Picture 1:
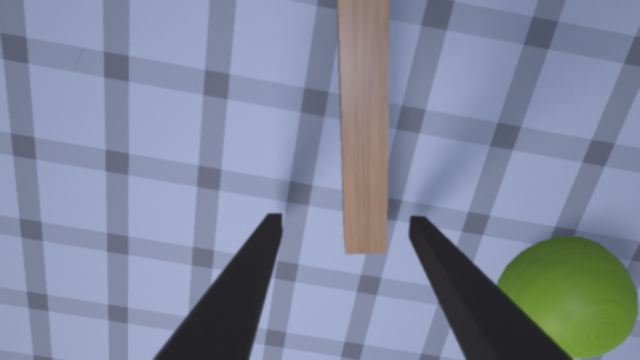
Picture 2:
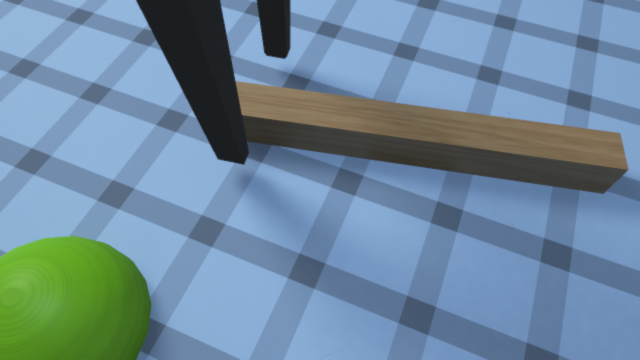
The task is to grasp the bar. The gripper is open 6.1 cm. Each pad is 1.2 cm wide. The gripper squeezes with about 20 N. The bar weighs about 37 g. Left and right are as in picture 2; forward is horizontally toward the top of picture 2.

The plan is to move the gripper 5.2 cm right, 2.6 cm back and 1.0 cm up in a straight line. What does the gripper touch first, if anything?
Nothing
